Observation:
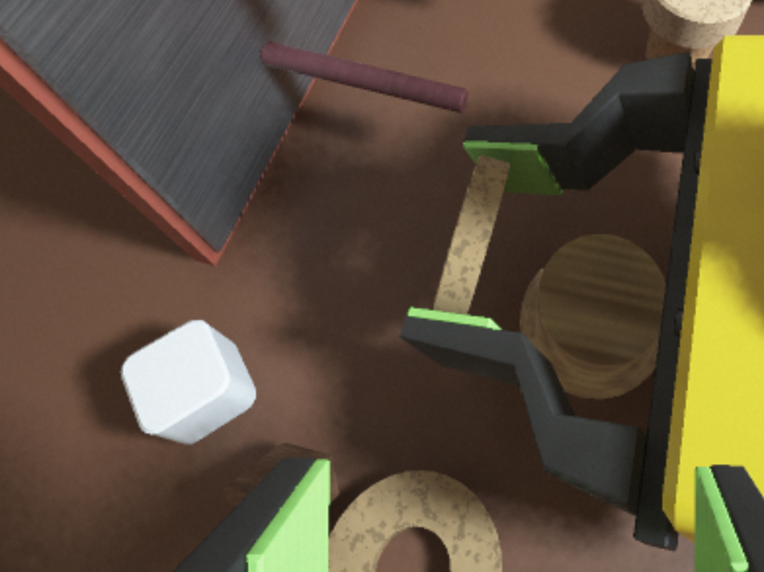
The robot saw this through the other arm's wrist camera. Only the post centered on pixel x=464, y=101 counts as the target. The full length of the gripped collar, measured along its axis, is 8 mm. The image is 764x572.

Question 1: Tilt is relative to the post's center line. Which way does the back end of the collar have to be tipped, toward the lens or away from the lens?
Toward the lens
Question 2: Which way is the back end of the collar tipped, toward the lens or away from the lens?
Away from the lens
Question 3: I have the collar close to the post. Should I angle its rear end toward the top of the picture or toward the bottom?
Top
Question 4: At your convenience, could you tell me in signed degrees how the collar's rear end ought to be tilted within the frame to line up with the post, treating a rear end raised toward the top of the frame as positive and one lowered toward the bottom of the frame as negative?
+1.9°
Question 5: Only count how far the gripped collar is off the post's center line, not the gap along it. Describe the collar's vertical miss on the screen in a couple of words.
Too far down
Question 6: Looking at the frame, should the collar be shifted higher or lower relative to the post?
Higher
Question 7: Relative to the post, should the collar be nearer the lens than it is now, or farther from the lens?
Farther
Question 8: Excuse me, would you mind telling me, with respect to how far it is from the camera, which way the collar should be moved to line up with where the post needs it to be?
Farther from the camera
